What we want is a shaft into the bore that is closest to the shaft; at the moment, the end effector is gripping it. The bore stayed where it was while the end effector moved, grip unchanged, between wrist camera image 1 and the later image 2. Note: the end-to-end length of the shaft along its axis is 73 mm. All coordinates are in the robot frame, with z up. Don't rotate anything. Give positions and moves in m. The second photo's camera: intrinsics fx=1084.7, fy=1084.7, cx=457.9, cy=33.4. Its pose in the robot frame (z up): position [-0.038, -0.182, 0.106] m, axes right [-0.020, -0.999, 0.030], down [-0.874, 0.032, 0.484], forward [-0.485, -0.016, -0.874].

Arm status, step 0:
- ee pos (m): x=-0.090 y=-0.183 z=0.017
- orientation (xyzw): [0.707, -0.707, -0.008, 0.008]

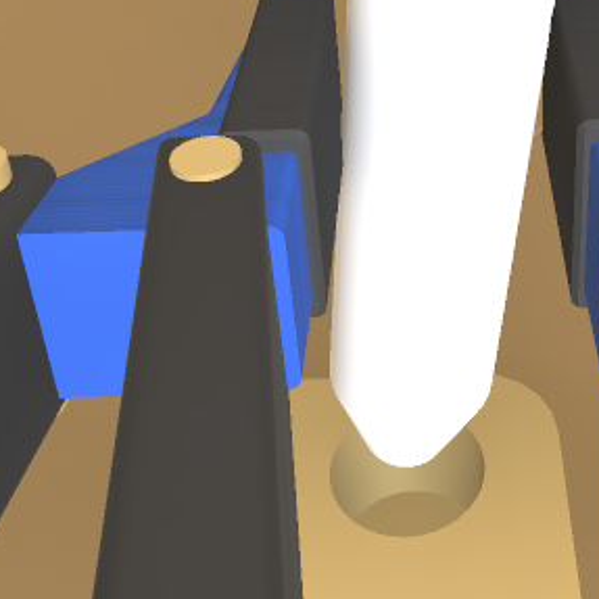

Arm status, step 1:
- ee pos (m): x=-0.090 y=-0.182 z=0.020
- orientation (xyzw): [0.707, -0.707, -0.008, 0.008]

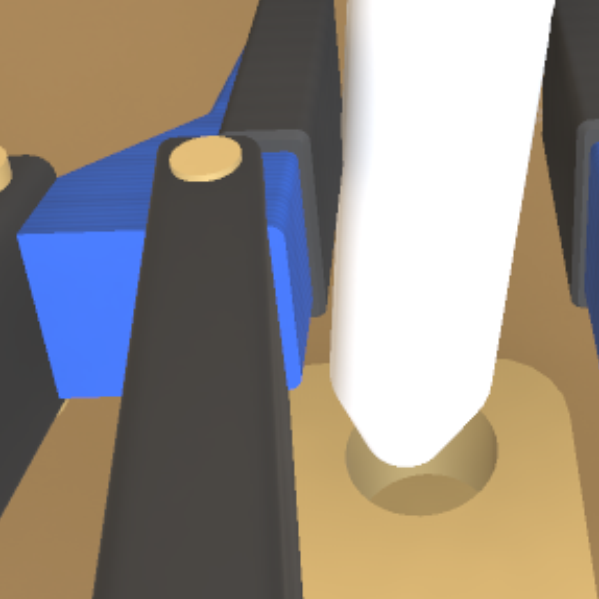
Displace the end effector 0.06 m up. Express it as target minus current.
x=0.000 y=0.000 z=0.060
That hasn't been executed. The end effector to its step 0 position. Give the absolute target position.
x=-0.090 y=-0.183 z=0.017
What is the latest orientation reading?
[0.707, -0.707, -0.008, 0.008]
